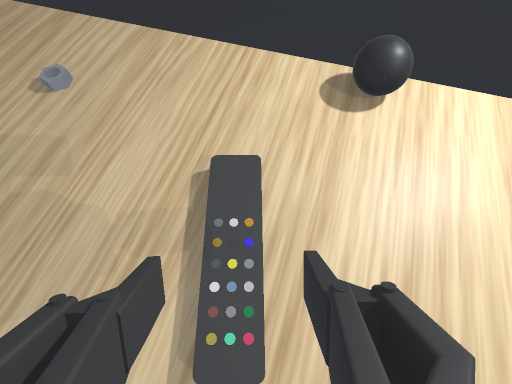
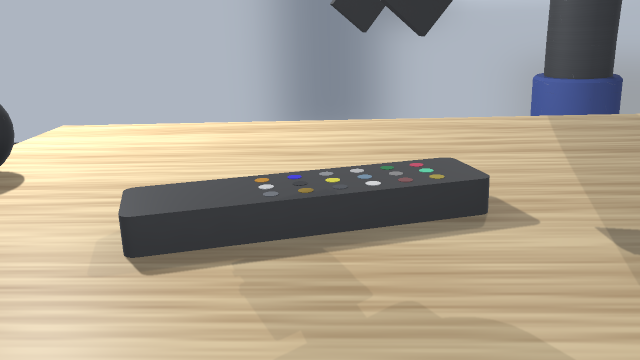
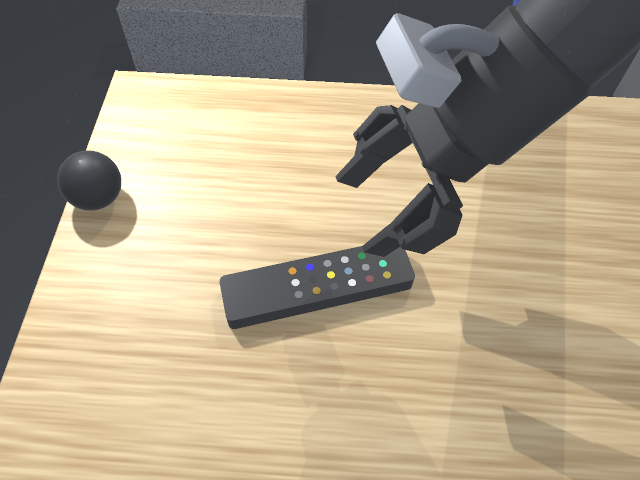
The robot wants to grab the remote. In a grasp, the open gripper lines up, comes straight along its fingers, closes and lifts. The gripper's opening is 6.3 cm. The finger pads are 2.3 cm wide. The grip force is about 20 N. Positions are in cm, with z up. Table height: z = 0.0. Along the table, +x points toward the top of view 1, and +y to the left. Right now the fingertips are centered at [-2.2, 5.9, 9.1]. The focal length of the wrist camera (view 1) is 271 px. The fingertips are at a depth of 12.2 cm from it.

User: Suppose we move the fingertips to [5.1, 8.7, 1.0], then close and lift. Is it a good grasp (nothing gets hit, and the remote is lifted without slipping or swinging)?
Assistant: No

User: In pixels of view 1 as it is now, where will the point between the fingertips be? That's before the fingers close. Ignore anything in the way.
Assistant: [211, 205]
